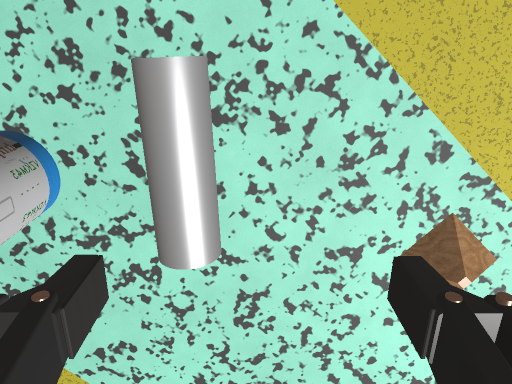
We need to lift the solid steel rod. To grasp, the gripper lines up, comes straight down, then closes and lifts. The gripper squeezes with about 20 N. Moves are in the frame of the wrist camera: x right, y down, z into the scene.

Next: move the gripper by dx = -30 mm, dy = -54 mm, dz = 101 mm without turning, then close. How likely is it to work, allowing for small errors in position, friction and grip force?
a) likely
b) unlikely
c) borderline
a
